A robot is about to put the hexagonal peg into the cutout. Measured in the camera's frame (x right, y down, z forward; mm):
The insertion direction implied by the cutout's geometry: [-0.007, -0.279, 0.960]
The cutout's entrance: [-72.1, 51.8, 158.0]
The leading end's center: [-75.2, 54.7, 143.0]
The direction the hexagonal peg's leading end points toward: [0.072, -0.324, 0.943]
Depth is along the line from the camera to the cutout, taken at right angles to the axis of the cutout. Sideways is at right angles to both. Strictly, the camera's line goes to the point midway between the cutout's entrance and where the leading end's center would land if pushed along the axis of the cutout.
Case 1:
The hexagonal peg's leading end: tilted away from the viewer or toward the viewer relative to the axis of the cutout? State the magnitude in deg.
Toward, 5°

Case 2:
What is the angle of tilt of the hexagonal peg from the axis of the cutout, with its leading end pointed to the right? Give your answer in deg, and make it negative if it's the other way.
2

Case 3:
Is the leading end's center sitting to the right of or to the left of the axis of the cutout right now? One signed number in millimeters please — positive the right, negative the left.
-3
